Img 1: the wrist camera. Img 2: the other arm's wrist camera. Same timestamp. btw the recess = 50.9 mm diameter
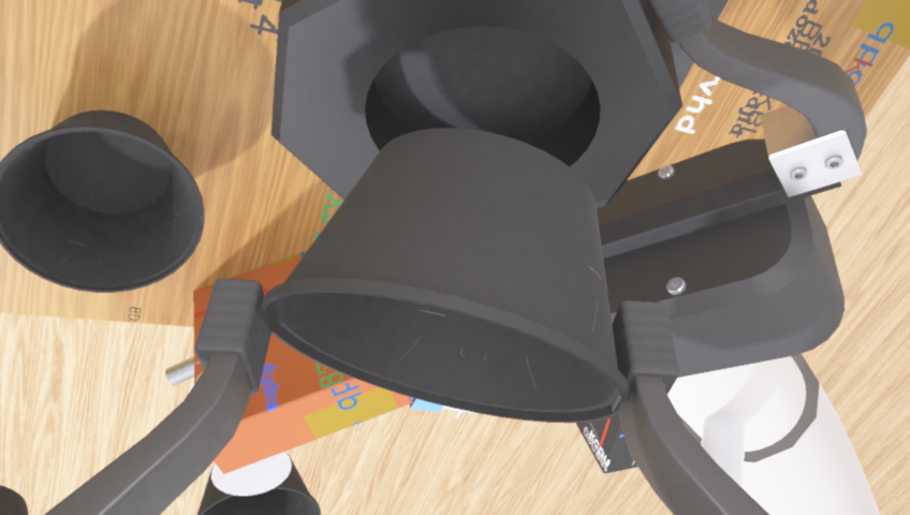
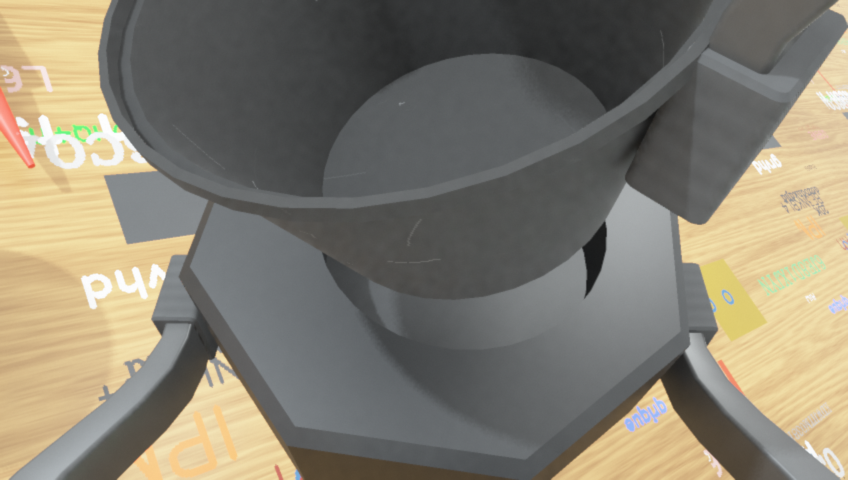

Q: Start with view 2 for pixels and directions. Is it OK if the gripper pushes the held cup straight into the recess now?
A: No. Tilt the held cup's rear end 15° right and 2° to the far side, pivoting on its leading end. Shift the held cup 3 mm to the far side. Then guide it straight in.
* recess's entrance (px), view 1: (481, 122)
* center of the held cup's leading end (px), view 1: (483, 195)
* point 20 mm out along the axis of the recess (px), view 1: (480, 194)
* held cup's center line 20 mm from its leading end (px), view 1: (460, 282)
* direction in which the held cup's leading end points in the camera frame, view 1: [0.24, -0.89, 0.39]
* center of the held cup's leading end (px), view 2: (463, 162)
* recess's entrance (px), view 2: (462, 216)
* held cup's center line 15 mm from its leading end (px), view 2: (443, 91)
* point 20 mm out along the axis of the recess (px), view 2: (472, 139)
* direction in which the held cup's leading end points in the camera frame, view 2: [0.24, 0.53, 0.82]
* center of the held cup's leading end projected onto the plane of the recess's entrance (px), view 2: (455, 228)
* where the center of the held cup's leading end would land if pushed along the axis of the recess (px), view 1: (484, 131)
